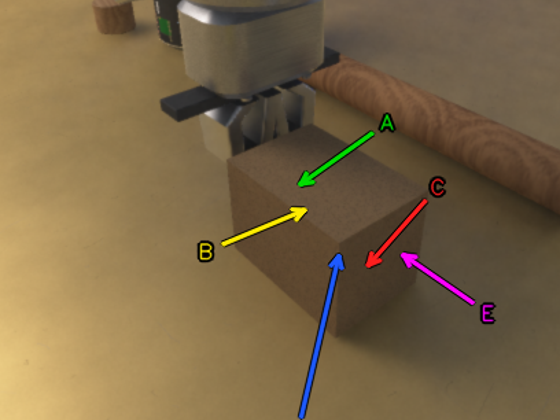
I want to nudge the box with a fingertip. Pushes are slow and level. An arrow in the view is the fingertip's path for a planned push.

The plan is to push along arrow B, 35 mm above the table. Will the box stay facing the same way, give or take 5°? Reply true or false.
true

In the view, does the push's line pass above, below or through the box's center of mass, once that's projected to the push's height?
Through it

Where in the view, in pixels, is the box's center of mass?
(322, 221)

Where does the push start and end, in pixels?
From (223, 244) to (304, 210)
